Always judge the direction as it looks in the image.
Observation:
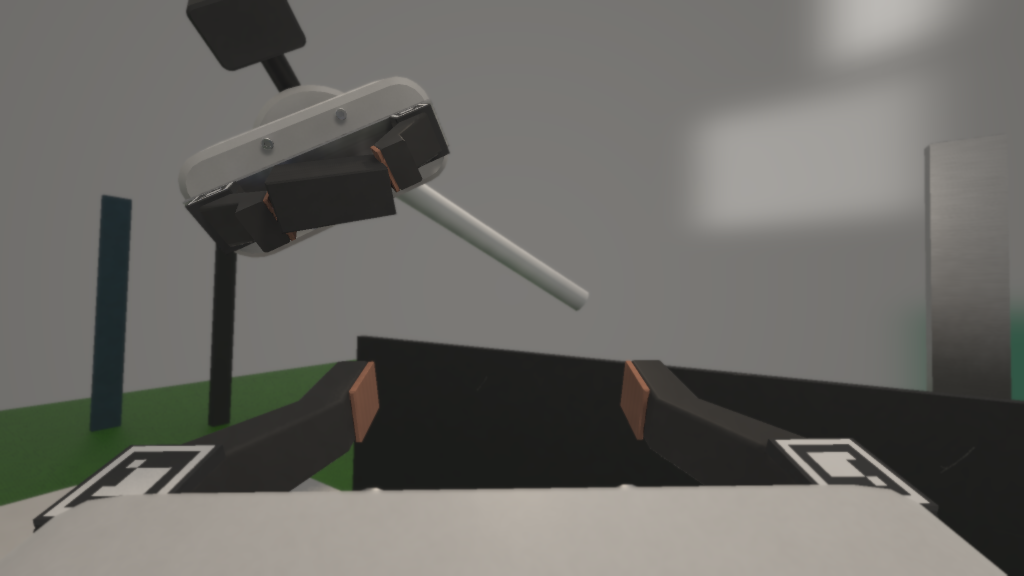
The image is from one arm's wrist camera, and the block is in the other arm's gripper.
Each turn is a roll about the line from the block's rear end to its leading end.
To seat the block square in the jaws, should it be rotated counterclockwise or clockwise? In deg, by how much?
Counterclockwise, 16°

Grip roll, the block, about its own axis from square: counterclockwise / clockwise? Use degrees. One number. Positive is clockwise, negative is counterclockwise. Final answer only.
16
